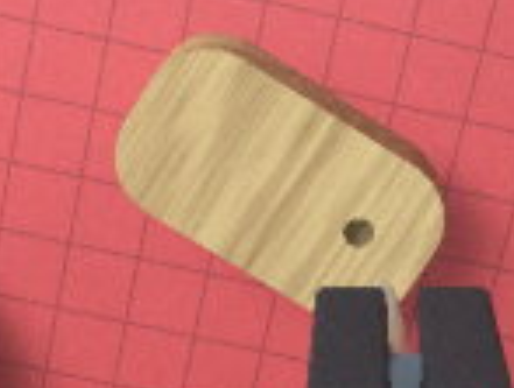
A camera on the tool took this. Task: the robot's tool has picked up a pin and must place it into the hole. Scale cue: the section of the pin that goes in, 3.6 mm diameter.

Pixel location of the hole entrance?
(358, 232)
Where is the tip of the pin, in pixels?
(379, 281)
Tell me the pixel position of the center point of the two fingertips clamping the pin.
(402, 356)
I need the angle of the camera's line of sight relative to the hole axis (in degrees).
19°
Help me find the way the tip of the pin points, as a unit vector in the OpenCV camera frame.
[-0.09, -0.27, 0.96]
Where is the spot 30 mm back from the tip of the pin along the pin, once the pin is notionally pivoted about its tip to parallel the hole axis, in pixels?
(382, 366)
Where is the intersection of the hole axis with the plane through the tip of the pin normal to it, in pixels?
(358, 257)
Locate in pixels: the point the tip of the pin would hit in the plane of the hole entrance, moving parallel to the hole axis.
(378, 256)
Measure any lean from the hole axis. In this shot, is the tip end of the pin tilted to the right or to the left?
It's tilted to the left.
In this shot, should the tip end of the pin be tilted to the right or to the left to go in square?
It should be tilted to the right.
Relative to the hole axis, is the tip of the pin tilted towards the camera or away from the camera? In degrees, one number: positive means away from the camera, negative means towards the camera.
0
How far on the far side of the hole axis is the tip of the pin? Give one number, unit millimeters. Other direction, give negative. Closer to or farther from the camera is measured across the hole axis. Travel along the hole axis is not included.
3.9
